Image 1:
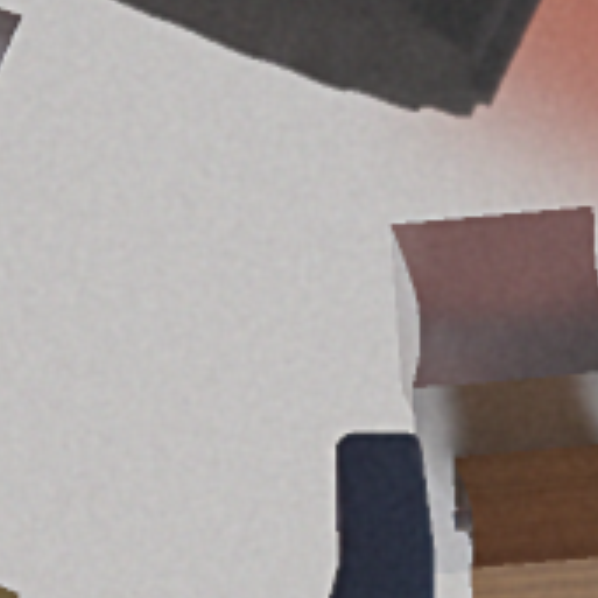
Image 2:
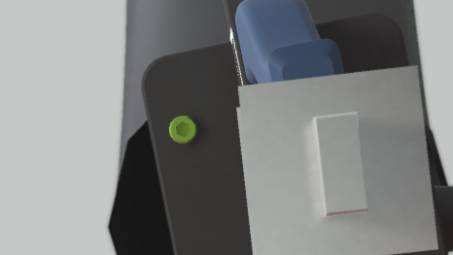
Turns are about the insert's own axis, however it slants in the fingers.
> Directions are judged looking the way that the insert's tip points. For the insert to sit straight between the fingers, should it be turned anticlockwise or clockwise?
Clockwise
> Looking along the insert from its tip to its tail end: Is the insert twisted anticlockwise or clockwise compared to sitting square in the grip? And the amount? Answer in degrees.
Clockwise, 5 degrees
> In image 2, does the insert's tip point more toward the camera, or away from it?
Toward
